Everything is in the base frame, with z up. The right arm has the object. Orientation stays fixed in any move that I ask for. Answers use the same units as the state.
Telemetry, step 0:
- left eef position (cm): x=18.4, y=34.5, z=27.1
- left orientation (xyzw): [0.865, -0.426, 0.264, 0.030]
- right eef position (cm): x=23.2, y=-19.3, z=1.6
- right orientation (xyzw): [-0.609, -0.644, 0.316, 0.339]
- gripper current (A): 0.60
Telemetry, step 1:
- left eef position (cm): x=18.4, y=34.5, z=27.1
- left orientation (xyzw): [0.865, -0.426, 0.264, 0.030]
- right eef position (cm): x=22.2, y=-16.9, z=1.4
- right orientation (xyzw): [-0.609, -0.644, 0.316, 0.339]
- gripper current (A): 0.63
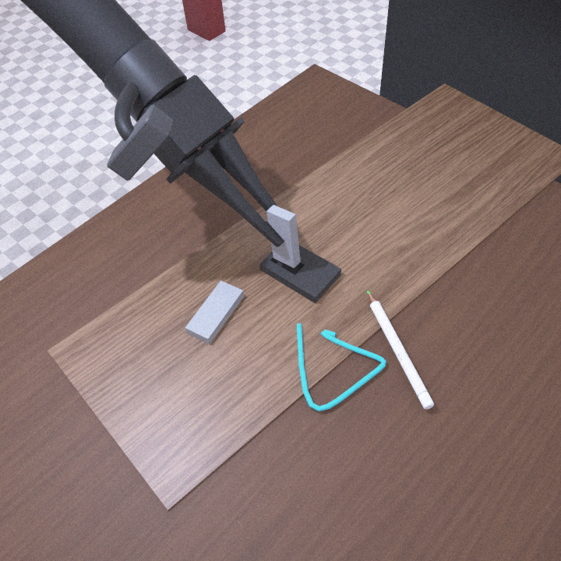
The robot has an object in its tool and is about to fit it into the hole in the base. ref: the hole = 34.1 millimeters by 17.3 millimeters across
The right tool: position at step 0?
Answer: x=23.2, y=-19.3, z=1.6

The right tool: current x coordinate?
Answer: 22.2 cm
